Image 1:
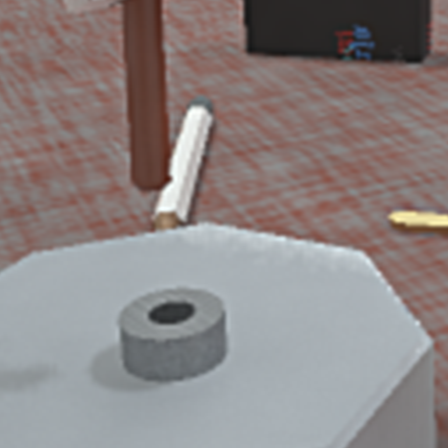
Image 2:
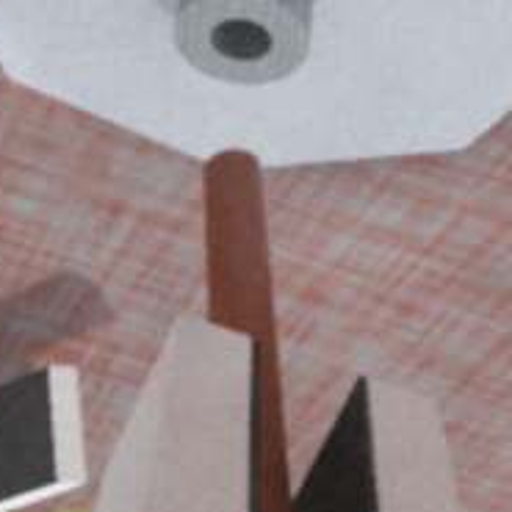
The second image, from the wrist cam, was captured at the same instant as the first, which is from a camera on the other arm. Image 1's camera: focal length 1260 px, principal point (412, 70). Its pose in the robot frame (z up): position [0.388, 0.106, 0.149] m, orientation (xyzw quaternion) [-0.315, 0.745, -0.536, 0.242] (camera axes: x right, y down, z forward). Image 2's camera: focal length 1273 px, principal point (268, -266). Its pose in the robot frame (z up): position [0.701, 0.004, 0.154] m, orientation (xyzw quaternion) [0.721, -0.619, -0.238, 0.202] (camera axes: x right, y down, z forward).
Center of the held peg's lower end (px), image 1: (152, 189)
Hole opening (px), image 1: (171, 312)
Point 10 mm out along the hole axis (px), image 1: (167, 262)
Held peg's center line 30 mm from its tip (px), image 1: (142, 18)
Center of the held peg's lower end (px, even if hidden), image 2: (231, 163)
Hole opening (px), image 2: (241, 40)
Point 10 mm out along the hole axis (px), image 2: (232, 100)
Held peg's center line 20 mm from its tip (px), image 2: (240, 306)
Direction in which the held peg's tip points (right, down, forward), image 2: [-0.07, -0.45, 0.89]
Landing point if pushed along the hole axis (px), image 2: (251, 19)
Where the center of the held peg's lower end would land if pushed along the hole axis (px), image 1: (163, 302)
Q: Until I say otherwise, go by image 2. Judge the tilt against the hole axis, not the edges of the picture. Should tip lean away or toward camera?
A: toward
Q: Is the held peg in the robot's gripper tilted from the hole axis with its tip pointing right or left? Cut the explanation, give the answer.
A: Left
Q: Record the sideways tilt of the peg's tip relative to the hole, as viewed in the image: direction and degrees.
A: Left, 8.4°
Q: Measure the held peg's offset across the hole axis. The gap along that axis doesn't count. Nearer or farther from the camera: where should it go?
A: farther
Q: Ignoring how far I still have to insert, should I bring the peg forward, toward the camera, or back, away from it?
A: I should bring it back.
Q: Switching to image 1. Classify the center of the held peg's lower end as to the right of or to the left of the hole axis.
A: Left
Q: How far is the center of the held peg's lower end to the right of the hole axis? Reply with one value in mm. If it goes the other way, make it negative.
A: -1
